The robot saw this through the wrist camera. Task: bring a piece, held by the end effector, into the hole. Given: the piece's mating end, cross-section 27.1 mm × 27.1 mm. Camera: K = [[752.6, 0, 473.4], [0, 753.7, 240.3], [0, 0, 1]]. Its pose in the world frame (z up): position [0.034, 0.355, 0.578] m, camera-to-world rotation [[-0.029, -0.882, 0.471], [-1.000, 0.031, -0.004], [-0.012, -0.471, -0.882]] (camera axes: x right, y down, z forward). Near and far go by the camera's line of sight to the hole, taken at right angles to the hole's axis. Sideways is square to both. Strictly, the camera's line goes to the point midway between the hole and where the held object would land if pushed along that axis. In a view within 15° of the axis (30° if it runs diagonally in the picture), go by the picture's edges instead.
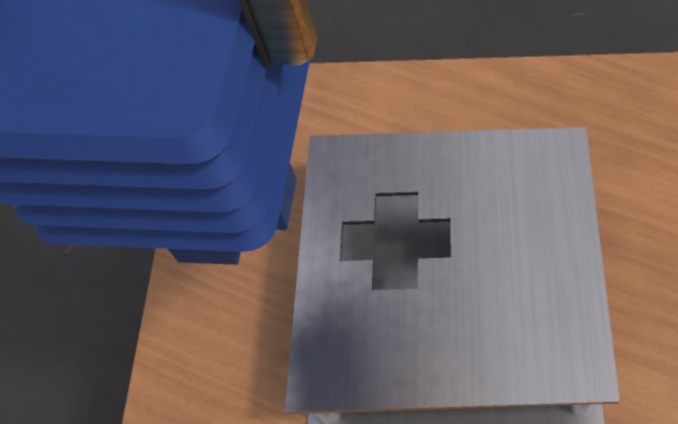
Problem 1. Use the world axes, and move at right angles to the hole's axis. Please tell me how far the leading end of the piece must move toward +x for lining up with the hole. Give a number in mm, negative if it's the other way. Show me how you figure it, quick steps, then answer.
Move to the right ≈ 31.4 mm, along [0.37, -0.93, 0.00]
Move further from the camera ≈ 0.8 mm, along [0.93, 0.37, 0.00]
x: 31.4 × 0.37 + 0.8 × 0.93 = 12.4 mm
=> 12.4
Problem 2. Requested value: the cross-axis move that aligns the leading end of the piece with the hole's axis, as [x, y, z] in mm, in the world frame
[12.4, -28.9, 0.0]
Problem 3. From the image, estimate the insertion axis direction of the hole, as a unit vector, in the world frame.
[0.00, 0.00, -1.00]
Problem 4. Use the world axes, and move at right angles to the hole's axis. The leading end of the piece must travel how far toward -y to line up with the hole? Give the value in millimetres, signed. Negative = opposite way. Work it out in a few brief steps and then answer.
Move to the right ≈ 31.4 mm, along [0.37, -0.93, 0.00]
Move further from the camera ≈ 0.8 mm, along [0.93, 0.37, 0.00]
y: 31.4 × -0.93 + 0.8 × 0.37 = -28.9 mm
=> 28.9
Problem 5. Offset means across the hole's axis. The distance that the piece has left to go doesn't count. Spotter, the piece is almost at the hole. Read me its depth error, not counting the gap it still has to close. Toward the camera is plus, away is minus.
+0.8 mm
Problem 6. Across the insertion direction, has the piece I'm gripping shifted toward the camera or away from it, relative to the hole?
It has shifted toward the camera.
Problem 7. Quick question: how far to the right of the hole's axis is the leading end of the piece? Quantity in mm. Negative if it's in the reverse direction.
-31.4
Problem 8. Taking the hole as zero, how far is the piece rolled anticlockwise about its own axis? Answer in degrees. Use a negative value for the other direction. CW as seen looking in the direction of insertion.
-5
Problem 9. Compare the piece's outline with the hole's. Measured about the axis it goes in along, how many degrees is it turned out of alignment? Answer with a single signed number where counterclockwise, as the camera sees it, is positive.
-5 degrees
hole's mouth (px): [395, 239]
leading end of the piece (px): [224, 204]
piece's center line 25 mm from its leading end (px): [178, 126]
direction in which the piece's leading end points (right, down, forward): [0.01, 0.47, 0.88]
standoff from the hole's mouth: 39.4 mm
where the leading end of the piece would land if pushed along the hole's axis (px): [274, 288]
